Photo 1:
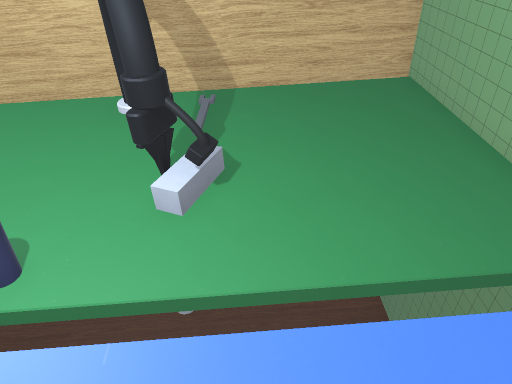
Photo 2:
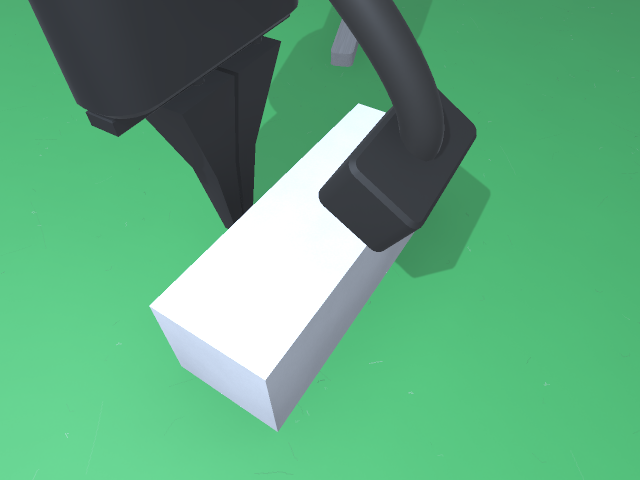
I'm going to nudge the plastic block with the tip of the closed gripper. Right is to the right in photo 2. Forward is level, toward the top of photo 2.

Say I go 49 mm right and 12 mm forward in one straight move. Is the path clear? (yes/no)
no
